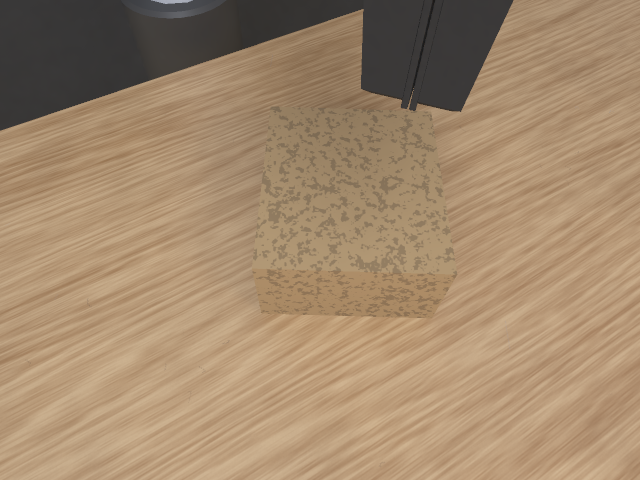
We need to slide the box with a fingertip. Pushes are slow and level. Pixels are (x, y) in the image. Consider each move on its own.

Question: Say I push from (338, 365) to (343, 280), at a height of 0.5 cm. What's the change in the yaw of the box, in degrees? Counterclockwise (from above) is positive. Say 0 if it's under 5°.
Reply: 0

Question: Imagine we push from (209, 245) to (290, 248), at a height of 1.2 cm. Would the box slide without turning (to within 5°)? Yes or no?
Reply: No

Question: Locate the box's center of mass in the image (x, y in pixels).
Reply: (348, 209)

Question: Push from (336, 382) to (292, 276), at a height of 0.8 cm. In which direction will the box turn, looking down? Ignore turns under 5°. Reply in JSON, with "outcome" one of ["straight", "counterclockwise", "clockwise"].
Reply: {"outcome": "clockwise"}

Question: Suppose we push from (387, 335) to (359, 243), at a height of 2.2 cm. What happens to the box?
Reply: It slides along with almost no turn.
